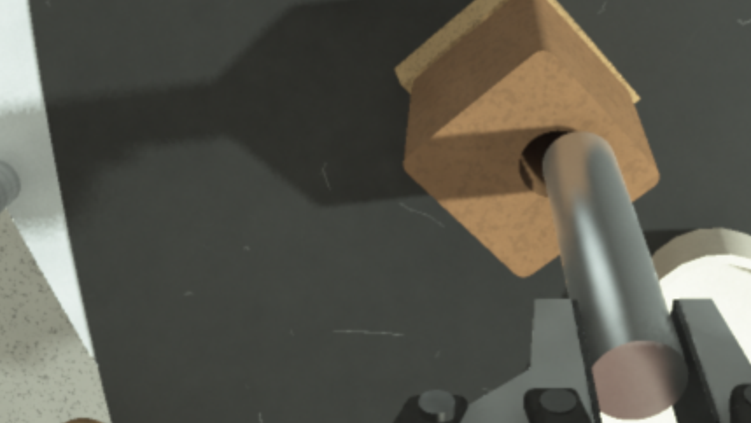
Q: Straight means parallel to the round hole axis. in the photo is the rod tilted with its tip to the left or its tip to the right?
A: left
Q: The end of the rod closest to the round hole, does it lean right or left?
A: It leans left.
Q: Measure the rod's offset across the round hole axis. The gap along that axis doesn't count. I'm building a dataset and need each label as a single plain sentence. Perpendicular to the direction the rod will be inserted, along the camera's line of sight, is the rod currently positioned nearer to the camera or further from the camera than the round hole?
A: It is positioned nearer to the camera.
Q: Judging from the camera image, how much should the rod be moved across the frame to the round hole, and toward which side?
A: 4.3 mm toward the left
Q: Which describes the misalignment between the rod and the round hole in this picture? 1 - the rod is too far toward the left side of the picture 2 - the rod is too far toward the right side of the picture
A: 2
